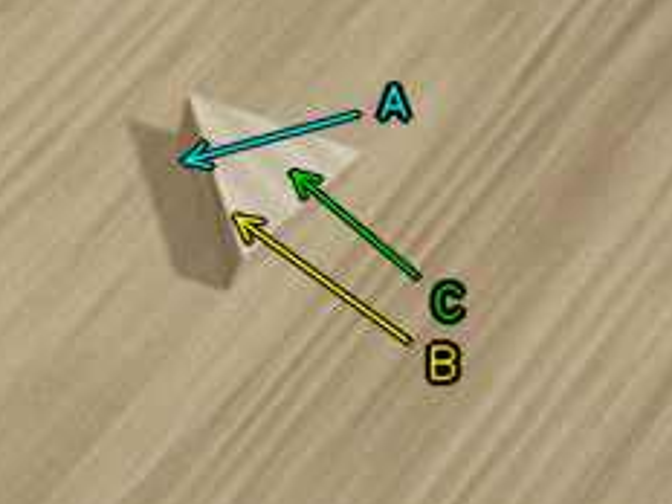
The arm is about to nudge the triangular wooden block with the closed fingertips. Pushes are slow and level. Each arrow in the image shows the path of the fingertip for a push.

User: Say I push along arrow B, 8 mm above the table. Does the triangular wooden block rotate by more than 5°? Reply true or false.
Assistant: true
